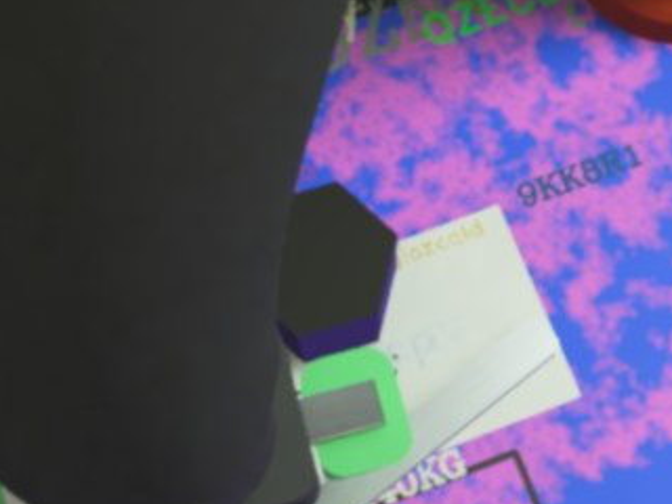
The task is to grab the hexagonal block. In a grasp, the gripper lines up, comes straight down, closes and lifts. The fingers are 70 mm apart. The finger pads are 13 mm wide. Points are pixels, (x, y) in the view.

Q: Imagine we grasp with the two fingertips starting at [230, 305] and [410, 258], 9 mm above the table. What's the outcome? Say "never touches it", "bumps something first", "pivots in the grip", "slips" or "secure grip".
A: secure grip
